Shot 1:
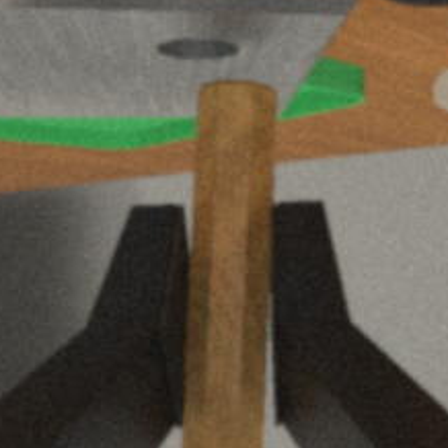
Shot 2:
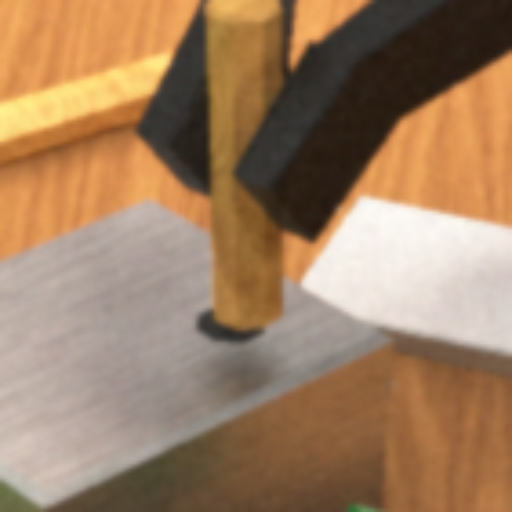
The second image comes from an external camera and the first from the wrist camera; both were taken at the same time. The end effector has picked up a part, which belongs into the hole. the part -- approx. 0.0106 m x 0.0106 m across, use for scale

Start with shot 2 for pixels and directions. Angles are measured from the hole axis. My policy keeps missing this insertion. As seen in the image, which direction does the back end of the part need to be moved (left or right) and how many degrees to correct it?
Right, 2 degrees
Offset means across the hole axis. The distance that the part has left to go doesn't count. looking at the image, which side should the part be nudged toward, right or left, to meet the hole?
left
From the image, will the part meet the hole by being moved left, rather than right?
Yes
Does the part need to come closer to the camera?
No.
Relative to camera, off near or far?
Near
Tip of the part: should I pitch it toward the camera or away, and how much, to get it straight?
Away, 3°
